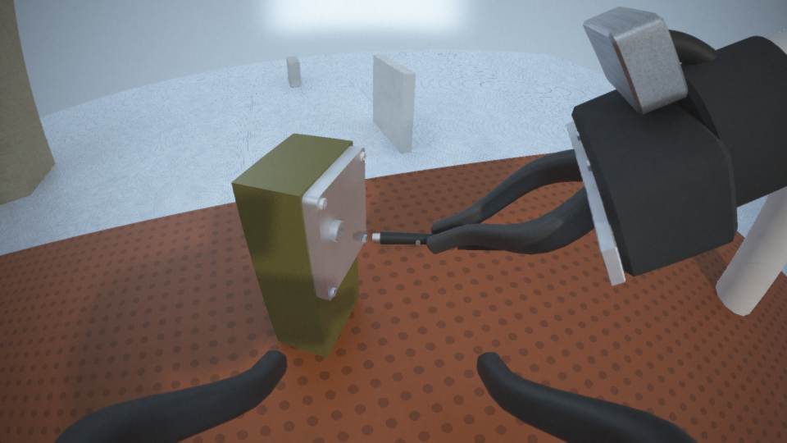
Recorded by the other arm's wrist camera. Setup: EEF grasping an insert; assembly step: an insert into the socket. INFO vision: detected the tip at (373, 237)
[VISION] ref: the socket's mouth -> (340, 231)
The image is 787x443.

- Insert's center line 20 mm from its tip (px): (406, 238)
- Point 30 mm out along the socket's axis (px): (388, 242)
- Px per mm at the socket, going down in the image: 1.7
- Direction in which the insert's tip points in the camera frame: [-0.98, -0.02, 0.21]
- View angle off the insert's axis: 74.8°
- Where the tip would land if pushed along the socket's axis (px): (340, 230)
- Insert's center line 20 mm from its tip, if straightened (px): (406, 244)
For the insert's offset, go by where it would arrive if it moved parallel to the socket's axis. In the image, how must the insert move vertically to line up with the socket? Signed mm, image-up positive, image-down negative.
-1.0 mm
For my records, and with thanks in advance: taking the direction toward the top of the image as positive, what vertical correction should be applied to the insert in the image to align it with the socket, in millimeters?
-1.0 mm
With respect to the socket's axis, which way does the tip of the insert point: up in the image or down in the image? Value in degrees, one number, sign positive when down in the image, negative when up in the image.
10.6
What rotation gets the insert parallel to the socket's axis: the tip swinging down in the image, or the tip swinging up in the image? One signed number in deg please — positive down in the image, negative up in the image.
-10.6
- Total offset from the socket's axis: 0.13 cm
